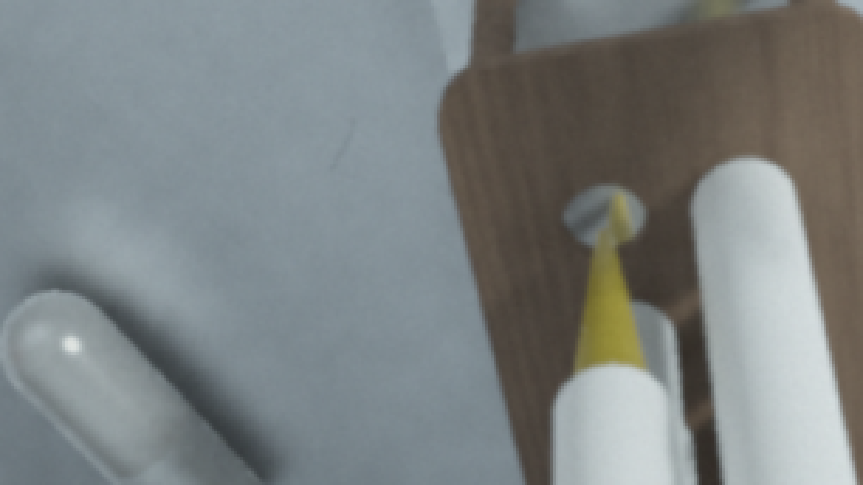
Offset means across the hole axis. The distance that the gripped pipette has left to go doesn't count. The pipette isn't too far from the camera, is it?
Yes, it is.
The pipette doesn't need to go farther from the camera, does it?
No, it doesn't.
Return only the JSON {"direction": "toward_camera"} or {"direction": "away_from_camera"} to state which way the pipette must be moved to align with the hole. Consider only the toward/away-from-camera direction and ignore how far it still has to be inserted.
{"direction": "toward_camera"}
